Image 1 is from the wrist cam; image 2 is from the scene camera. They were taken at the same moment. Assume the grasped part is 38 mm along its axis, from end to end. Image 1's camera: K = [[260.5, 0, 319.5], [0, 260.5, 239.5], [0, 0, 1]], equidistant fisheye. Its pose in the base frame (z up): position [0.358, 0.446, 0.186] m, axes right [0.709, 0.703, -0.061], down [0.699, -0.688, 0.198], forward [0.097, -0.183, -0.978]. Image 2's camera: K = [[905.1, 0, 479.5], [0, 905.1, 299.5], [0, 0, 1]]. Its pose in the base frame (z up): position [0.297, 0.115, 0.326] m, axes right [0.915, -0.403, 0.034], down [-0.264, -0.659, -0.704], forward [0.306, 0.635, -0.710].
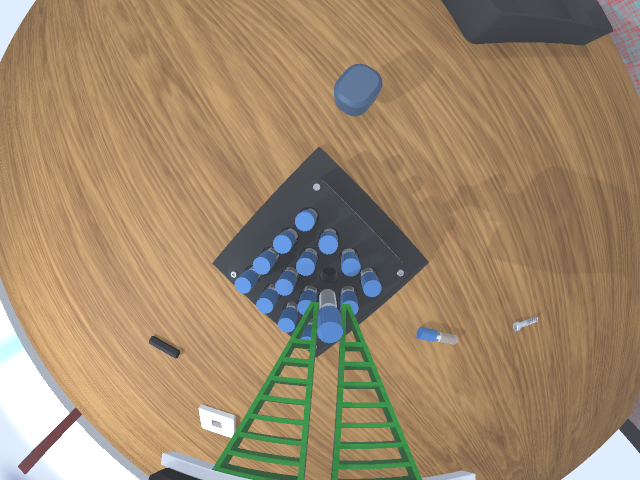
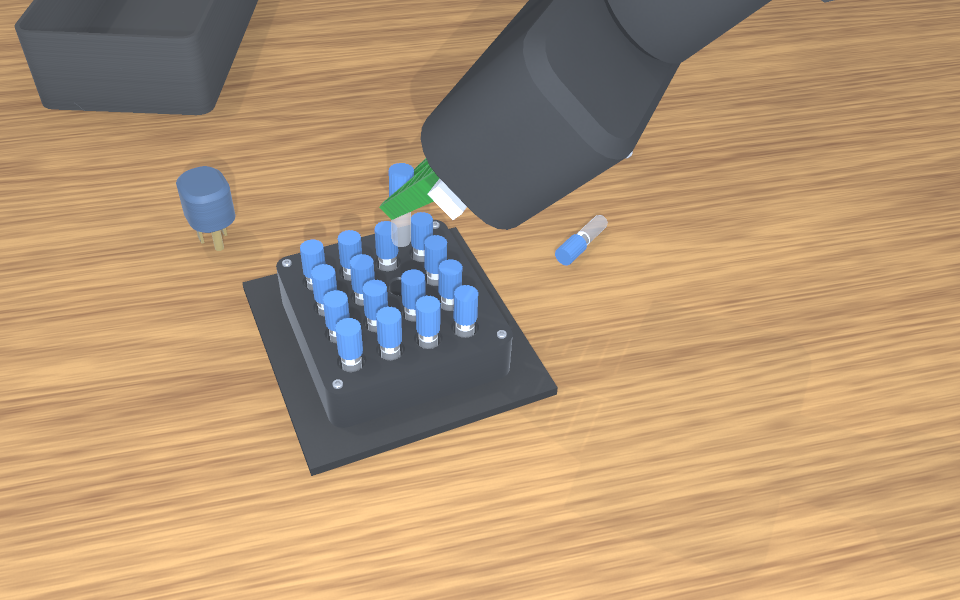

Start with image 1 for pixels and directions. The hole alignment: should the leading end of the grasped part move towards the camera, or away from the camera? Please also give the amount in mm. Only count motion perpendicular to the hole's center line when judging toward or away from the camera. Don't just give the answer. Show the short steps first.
Image 1: tip at (327, 295), hole at (329, 275)
Image 2: tip at (401, 241), hole at (400, 286)
Let g be the gap along the axis, d the offset away from image 1's camera, and s the offset to the right in image 1
s ≈ 0.0 mm
In image 1 it looks 10.6 mm out along the axis: 0.33 g + 0.94 d = 10.6
In image 2 it looks 19.9 mm out along the axis: 0.72 g - 0.36 d + 0.6 s = 19.9
Solving: g = 28.3 mm, d = 1.3 mm
=> towards, 1.3 mm

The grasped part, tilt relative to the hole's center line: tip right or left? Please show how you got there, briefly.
Tip at (327, 295)
30 mm back along its center line: (329, 322)
If it were straight, that would be at (325, 322)
The difference has a component of 4.4 px right
At about 2.31 px/mm, that's 4.4 / 2.31 = 1.9 mm
Its tail end leans asin(1.9 / 30) = 4° that way, so its tip points left
=> left
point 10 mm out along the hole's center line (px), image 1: (328, 281)
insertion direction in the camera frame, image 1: [0.06, -0.20, 0.98]
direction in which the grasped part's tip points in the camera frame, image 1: [0.00, -0.20, 0.98]
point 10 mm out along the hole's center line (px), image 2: (399, 270)
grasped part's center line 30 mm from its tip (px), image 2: (401, 186)
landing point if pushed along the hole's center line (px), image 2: (402, 287)
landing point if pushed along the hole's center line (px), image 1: (329, 277)
